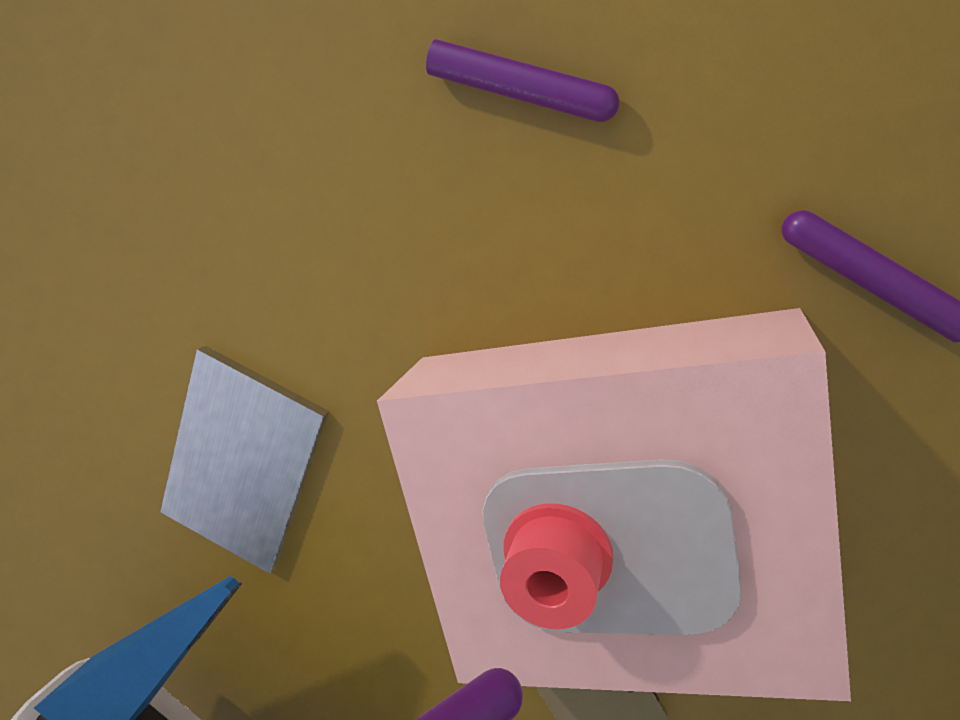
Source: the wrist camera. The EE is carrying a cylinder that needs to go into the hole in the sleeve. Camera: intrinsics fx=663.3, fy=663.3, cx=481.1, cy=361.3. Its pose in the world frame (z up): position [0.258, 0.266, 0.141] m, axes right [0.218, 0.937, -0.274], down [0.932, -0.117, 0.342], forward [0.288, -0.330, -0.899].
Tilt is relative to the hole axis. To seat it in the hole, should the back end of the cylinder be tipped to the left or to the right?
right

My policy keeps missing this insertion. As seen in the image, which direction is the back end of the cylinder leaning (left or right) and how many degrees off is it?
Left, 31 degrees

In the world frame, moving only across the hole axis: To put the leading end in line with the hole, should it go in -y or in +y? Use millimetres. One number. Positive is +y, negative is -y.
-4

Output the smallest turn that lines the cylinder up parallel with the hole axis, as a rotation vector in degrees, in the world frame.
[-30, 9, 0]

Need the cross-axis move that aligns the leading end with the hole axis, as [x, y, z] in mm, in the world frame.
[10.3, -3.7, 0.0]

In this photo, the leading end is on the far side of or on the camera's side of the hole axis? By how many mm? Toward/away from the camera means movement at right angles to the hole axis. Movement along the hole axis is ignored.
11 mm to the camera's side

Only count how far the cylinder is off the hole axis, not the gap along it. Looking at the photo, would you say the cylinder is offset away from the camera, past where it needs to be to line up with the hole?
No

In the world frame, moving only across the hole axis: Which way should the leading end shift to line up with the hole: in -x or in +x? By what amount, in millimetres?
10 mm +x

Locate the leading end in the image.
x=515, y=682

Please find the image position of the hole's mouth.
x=547, y=589

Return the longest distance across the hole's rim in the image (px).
43

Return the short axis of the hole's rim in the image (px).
33

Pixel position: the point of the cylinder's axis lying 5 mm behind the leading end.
x=489, y=701

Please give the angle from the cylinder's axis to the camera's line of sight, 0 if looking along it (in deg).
58

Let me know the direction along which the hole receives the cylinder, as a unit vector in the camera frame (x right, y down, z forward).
[0.27, -0.34, 0.90]

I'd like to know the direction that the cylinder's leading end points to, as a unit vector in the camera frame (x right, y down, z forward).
[0.74, -0.21, 0.64]

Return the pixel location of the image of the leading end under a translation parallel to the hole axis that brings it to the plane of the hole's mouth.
x=556, y=544

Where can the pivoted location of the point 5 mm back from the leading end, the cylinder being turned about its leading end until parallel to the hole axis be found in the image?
x=506, y=711
